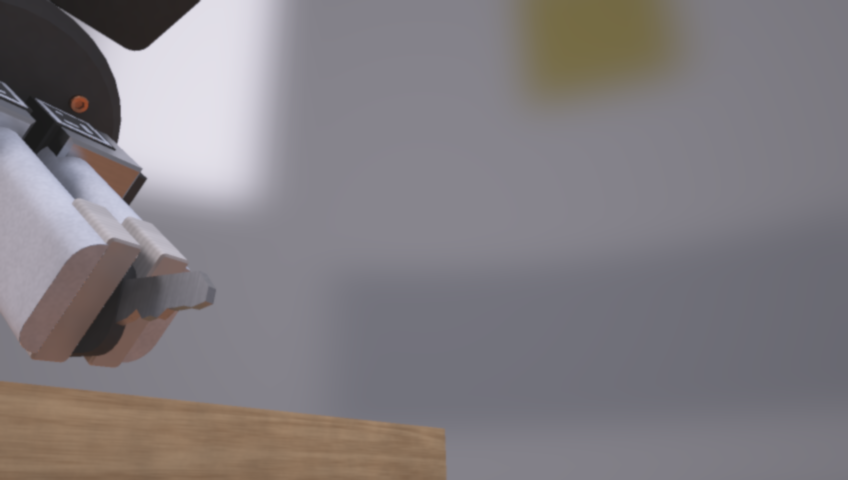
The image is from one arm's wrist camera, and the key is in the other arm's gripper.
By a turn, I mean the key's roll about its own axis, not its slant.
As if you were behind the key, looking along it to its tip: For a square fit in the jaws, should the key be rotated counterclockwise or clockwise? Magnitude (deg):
clockwise, 6 degrees
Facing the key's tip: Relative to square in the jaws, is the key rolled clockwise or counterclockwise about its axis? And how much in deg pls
clockwise, 6 degrees
